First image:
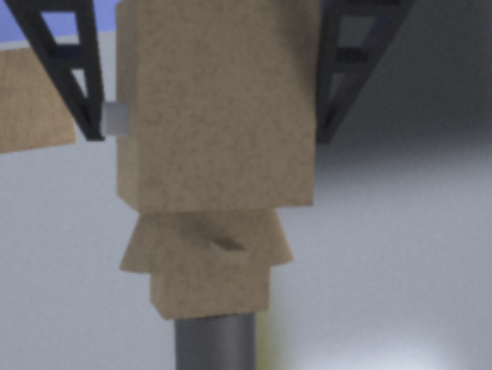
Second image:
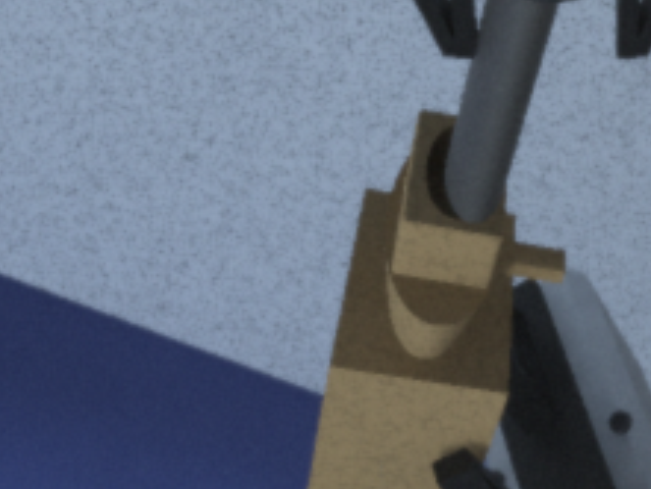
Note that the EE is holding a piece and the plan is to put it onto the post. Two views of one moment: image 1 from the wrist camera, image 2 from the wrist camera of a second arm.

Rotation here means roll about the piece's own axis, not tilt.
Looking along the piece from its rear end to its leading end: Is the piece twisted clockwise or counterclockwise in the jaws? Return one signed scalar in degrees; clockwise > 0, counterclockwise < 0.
-18

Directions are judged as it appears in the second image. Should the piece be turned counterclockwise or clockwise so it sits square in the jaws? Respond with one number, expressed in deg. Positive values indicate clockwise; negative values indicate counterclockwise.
-18

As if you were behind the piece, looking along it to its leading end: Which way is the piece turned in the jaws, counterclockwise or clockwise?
counterclockwise

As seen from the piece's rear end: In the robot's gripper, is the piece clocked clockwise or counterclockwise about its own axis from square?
counterclockwise
